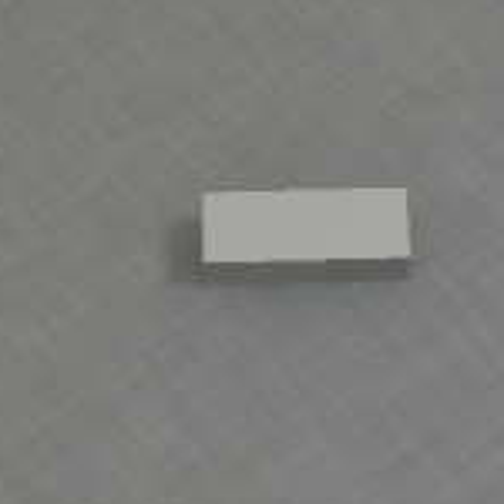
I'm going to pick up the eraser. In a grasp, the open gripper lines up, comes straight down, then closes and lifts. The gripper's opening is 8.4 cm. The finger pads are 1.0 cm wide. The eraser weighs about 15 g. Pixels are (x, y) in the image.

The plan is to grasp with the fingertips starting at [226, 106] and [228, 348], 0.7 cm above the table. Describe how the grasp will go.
It's held firmly, and lifts cleanly.
